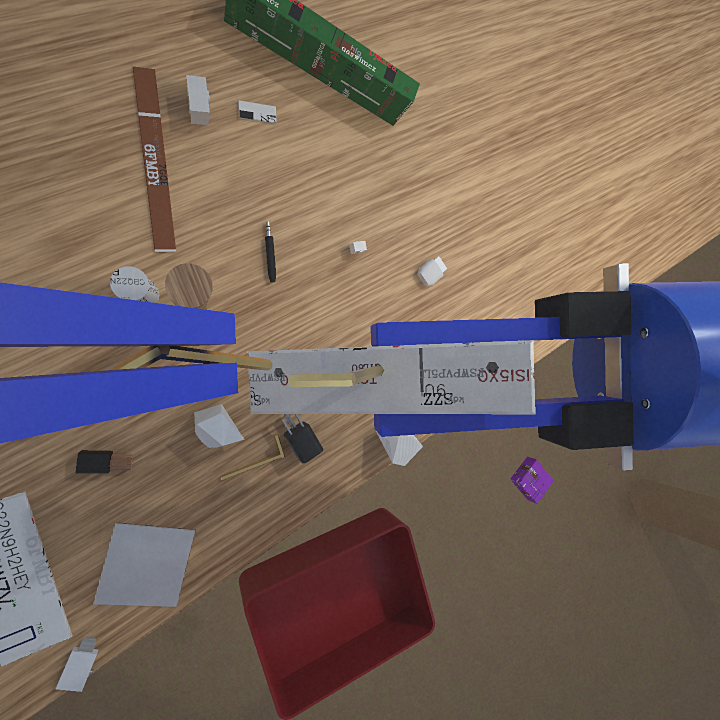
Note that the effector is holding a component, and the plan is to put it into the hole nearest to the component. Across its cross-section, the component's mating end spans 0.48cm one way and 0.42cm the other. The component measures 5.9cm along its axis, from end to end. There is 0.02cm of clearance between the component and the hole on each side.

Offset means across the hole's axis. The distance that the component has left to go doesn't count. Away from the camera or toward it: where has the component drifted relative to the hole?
Toward it
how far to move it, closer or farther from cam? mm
farther, 5.6 mm
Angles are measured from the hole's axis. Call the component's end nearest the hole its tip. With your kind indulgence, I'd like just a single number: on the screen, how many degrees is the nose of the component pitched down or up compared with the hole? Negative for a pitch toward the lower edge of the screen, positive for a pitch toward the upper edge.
-8.0°
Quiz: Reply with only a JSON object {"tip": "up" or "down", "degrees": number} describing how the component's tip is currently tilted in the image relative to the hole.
{"tip": "down", "degrees": 8.0}
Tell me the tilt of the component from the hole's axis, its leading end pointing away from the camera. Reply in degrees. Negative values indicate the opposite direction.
-7.8
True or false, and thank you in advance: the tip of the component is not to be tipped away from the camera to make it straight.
False
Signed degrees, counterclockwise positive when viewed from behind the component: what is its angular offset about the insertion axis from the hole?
+21.0
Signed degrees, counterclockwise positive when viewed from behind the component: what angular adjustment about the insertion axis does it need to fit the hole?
-21.0
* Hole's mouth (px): [278, 372]
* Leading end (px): [268, 365]
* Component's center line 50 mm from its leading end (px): [176, 353]
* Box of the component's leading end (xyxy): [264, 359, 273, 370]
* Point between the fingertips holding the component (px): [216, 354]
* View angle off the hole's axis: 25.6°
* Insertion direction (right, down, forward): [0.25, -0.04, 0.97]
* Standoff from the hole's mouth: 2.02 cm
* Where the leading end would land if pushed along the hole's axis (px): [288, 363]
